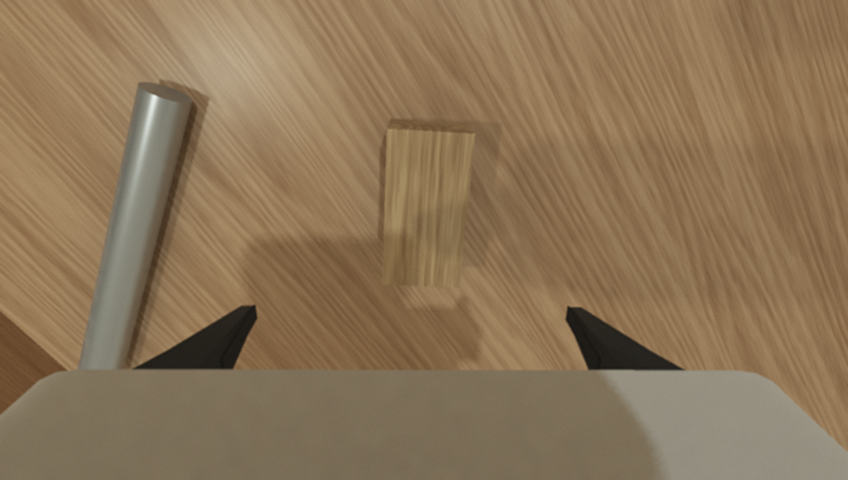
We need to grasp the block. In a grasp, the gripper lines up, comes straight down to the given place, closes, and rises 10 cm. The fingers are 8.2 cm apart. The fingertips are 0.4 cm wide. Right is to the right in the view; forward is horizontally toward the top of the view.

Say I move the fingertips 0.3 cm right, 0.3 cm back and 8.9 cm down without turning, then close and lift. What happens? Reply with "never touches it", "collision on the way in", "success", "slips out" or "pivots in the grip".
success
